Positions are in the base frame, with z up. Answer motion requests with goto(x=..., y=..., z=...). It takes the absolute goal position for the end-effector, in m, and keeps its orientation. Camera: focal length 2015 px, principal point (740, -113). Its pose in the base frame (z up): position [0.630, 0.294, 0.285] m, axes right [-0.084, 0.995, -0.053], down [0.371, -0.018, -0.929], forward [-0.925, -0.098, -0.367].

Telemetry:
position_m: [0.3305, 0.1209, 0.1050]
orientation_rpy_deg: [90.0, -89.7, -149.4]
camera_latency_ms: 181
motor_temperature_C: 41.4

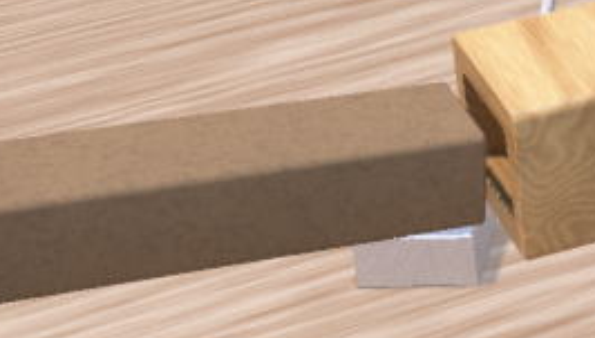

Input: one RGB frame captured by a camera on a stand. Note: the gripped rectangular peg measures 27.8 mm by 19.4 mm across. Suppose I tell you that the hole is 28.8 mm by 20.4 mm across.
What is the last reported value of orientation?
[90.0, -89.7, -149.4]
